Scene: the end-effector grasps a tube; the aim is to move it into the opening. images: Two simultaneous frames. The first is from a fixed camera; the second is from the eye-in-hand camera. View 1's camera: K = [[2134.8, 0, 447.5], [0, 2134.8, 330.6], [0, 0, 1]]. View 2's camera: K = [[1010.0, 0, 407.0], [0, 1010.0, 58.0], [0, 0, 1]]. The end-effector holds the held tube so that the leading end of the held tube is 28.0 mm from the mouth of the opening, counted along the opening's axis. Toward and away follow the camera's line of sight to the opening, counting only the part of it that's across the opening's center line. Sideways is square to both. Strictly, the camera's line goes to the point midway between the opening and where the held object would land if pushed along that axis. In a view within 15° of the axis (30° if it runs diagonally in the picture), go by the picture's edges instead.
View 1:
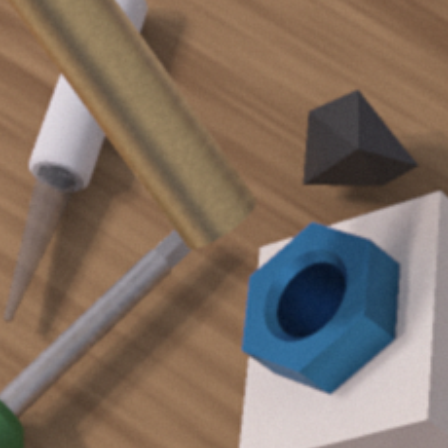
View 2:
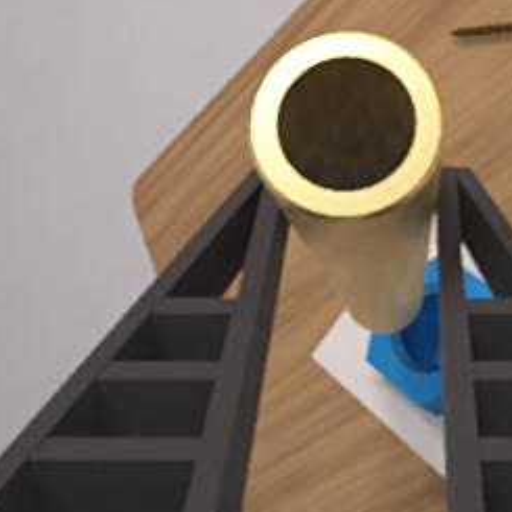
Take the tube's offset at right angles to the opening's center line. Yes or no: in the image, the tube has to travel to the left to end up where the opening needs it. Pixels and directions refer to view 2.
Yes
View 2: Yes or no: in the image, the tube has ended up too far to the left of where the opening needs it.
No
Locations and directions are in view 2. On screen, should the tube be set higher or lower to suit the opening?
higher
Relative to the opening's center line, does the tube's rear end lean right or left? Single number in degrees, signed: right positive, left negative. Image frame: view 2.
24
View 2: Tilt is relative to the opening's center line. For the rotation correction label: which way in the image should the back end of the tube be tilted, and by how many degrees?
Left, 24°
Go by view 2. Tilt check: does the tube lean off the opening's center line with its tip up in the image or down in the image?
Up
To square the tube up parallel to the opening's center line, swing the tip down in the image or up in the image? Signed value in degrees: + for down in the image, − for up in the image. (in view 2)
14
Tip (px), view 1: (222, 222)
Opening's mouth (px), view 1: (305, 295)
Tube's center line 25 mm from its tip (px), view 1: (148, 120)
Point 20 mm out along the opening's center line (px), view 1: (246, 250)
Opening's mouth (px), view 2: (430, 326)
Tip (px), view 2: (383, 292)
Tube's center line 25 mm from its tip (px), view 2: (380, 278)
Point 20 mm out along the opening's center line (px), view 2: (393, 299)
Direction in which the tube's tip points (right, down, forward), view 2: [0.00, 0.32, 0.95]
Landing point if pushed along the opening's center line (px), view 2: (437, 331)
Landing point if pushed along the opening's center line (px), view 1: (305, 287)
